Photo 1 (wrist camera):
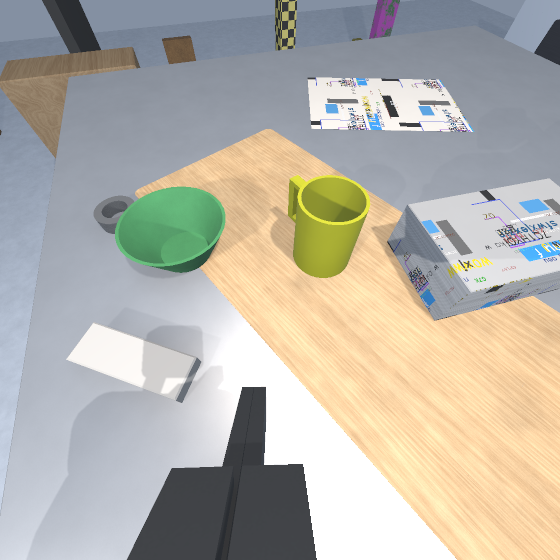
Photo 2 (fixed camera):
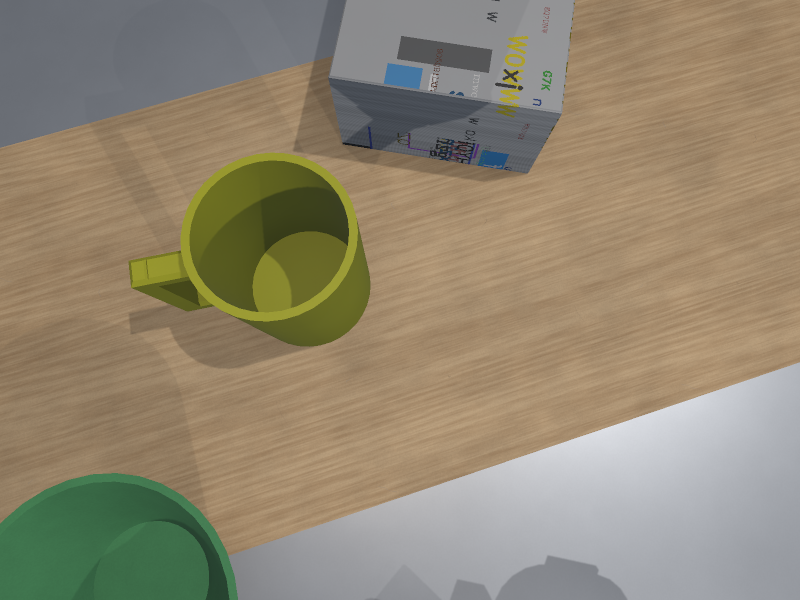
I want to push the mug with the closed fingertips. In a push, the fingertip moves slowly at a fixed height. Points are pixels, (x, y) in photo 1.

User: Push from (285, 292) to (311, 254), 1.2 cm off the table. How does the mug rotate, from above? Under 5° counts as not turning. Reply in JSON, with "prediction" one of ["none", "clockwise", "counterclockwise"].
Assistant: {"prediction": "none"}

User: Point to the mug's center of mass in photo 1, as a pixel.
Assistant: (321, 230)
